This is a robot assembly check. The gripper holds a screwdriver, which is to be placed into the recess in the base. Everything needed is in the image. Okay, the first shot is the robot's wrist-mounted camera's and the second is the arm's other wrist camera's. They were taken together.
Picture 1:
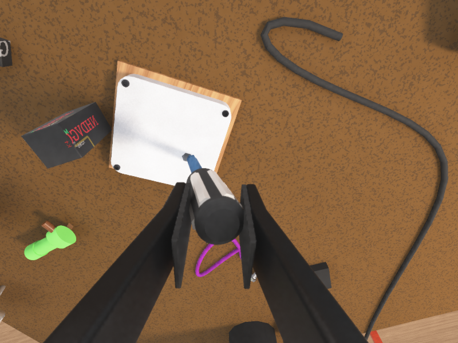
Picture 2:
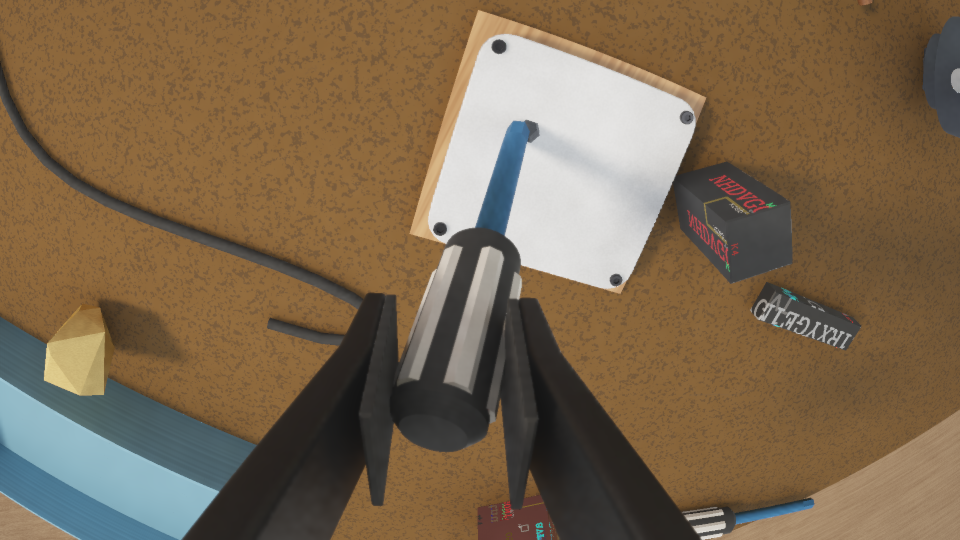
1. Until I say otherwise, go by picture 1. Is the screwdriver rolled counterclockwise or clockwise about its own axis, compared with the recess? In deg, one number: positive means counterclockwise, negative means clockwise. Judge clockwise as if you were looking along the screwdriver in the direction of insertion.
+15
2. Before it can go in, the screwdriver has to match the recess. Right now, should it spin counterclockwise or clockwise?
clockwise
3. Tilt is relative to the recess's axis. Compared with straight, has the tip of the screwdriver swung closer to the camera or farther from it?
farther
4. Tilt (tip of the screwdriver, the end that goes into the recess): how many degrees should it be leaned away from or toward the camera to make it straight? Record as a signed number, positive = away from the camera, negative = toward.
-18°
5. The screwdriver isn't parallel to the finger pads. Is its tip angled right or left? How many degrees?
Left, 11°
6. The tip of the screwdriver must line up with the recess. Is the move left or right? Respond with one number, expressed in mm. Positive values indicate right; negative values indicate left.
-3.7
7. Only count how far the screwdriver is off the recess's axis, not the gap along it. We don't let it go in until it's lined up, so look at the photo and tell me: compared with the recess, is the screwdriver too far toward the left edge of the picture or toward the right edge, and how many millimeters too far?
Toward the right edge, 3.7 mm
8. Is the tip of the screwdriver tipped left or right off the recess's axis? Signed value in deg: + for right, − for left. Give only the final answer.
-7
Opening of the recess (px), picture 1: (187, 157)
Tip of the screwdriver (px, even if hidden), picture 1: (191, 159)
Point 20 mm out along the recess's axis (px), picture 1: (184, 169)
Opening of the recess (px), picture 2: (528, 131)
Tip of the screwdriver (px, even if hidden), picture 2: (518, 129)
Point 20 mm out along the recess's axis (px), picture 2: (535, 143)
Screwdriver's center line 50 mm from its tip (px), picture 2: (495, 210)
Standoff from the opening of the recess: 1.3 mm
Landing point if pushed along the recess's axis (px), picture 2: (518, 128)
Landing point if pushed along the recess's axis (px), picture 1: (191, 158)
